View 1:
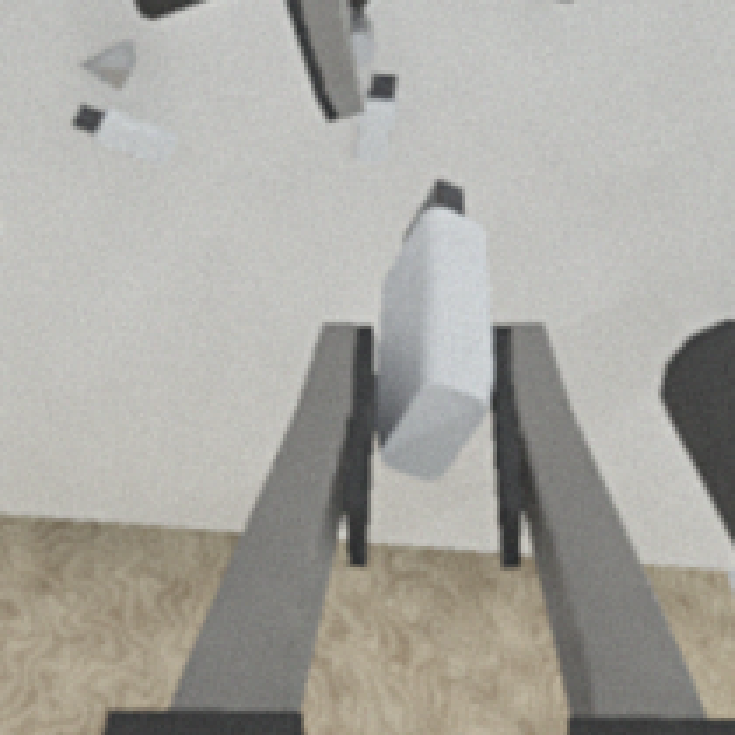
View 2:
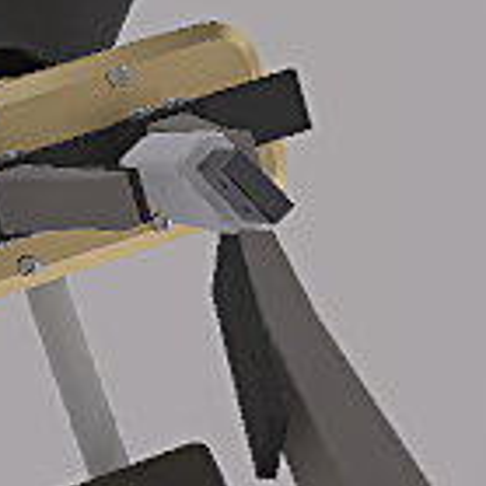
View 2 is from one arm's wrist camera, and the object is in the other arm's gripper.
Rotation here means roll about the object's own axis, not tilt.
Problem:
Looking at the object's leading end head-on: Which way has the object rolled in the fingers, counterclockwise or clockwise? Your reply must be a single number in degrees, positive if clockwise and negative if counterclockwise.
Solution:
-27.0
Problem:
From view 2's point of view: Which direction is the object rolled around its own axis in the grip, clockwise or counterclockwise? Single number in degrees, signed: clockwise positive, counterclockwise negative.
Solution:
-27.0
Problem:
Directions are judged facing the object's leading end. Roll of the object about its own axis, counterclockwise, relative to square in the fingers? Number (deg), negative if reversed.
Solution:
27.0
